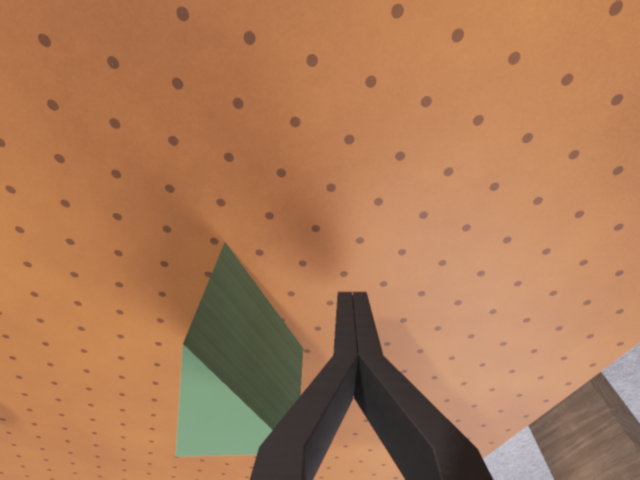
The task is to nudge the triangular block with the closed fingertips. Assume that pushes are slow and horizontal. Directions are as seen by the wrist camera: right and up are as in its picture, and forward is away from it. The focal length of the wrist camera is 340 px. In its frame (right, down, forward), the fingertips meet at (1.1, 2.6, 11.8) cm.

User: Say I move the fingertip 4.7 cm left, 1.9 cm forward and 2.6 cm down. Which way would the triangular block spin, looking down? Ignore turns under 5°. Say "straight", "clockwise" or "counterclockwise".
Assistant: clockwise

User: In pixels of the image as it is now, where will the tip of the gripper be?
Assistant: (229, 368)
